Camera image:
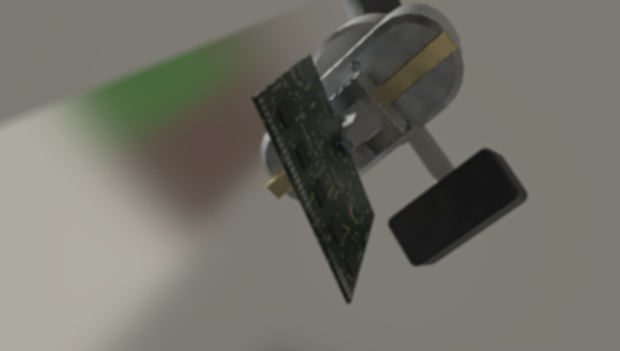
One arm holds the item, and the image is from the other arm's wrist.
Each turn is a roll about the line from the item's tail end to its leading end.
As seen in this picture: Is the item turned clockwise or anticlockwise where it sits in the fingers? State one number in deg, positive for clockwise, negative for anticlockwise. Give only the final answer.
22
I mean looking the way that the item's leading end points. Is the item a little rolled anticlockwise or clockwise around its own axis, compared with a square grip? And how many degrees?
22° anticlockwise
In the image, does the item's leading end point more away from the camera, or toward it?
toward
